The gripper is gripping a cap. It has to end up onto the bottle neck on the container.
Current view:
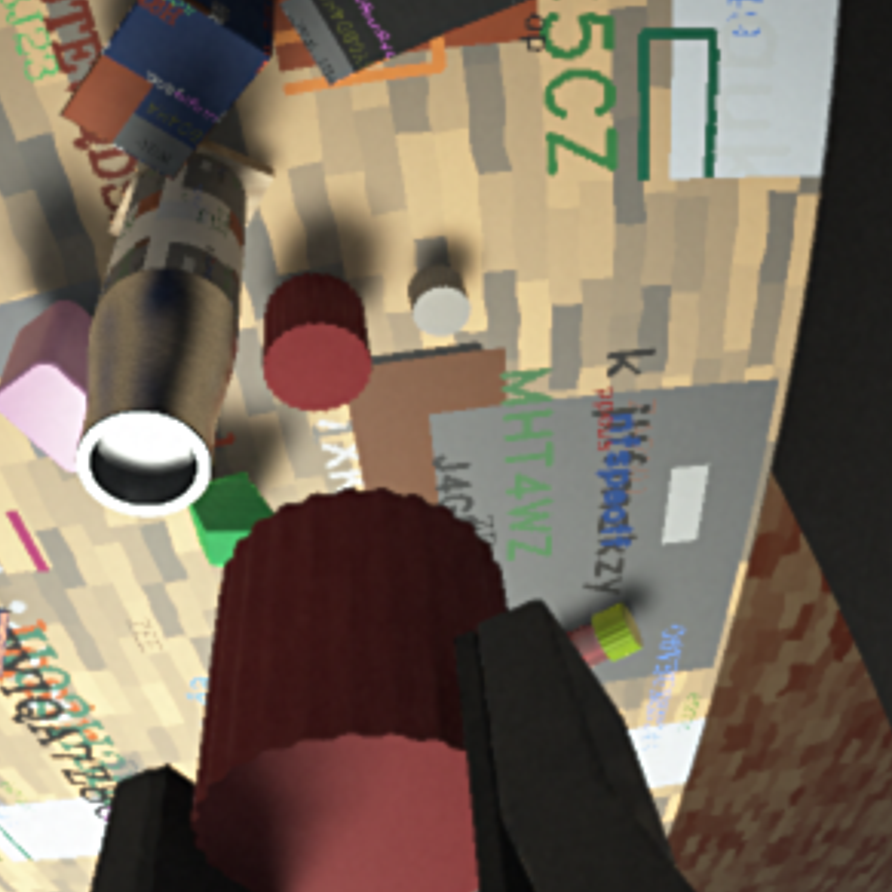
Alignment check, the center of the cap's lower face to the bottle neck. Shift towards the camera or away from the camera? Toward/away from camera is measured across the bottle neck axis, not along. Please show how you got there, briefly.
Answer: Leading end at (361, 599), bottle neck at (143, 466)
Gap along the axis ≈ 65.1 mm
Pushed straight on, it lands at (334, 308)
Its miss has a component of 167.8 px towards the camera
Scale that way ≈ 4.53 px/mm
Offset = 167.8 / 4.53 = 37.0 mm
Final answer: Away
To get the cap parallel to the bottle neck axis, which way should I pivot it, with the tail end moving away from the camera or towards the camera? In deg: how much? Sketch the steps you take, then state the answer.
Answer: Leading end at (361, 599)
30 mm back along its center line: (365, 823)
If it were straight, that would be at (381, 832)
The difference has a component of 8.0 px towards the camera
At about 5.09 px/mm, that's 8.0 / 5.09 = 1.6 mm
Its tail end leans asin(1.6 / 30) = 3° that way, so its leading end points away from the camera
Final answer: Away, 3°
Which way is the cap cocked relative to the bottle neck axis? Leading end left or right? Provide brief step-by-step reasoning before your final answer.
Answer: Leading end at (361, 599)
30 mm back along its center line: (365, 823)
If it were straight, that would be at (381, 832)
The difference has a component of 18.7 px left
At about 10.29 px/mm, that's 18.7 / 10.29 = 1.8 mm
Its tail end leans asin(1.8 / 30) = 3° that way, so its leading end points right
Final answer: Right
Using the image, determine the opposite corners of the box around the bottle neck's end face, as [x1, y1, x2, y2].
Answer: [78, 413, 209, 514]
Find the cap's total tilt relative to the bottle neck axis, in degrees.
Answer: 5°
